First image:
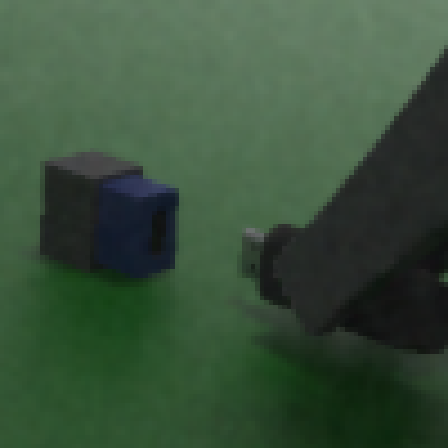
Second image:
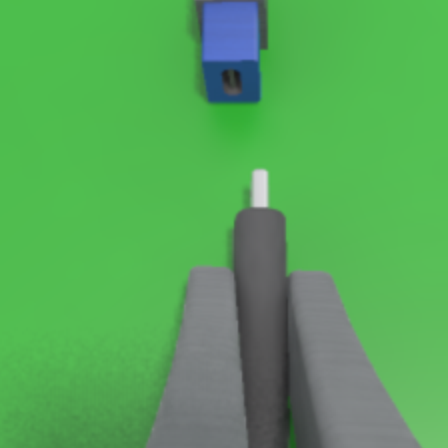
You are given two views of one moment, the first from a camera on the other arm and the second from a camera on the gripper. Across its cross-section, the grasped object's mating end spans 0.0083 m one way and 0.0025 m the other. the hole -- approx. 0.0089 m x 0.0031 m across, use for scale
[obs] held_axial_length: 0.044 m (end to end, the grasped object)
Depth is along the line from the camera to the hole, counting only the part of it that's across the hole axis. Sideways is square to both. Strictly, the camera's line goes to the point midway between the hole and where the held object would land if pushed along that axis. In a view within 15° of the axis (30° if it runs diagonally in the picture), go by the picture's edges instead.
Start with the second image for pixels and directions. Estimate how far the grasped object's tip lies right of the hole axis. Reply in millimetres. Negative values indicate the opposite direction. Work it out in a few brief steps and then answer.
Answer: Leading end at (258, 179), hole at (232, 82)
Gap along the axis ≈ 17.1 mm
Pushed straight in, it lands at (258, 81)
Its miss has a component of 26.3 px right
Scale that way ≈ 6.23 px/mm
Offset = 26.3 / 6.23 = 4.2 mm
So: 4.2
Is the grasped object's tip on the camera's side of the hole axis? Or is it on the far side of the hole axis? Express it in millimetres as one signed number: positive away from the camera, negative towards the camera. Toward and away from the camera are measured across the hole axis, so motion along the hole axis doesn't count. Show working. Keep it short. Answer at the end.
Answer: The second image: leading end at (258, 179), hole at (232, 82)
The first image: leading end at (244, 251), hole at (158, 233)
Let g be the gap along the axis, d the offset away from the second image's camera, and s the offset to the right in the second image
s ≈ 4.2 mm
In the second image it looks 15.0 mm out along the axis: 0.88 g + 0.47 d - 0.01 s = 15.0
In the first image it looks -1.9 mm across the axis (down is positive): 0.92 d - 0.4 s = -1.9
Solving: g = 17.2 mm, d = -0.2 mm
So: -0.2
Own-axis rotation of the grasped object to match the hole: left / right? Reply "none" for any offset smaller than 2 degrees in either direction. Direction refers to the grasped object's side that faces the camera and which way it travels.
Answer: Left
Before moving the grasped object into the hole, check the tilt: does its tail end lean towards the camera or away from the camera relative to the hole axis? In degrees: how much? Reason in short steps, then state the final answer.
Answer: Leading end at (258, 179)
30 mm back along its center line: (259, 376)
If it were straight, that would be at (259, 376)
The difference has a component of 0.0 px away from the camera
At about 1.74 px/mm, that's 0.0 / 1.74 = 0.0 mm
Its tail end leans asin(0.0 / 30) = 0° that way
So: 0 degrees
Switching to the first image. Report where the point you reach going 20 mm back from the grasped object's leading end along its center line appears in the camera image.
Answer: (330, 281)
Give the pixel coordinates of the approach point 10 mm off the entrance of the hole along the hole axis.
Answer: (197, 247)
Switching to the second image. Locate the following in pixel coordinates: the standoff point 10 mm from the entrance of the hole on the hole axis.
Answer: (231, 137)
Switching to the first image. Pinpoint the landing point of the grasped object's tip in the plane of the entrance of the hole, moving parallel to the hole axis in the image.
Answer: (176, 227)
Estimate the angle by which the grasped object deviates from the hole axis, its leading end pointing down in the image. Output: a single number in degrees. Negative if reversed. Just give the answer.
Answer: 0
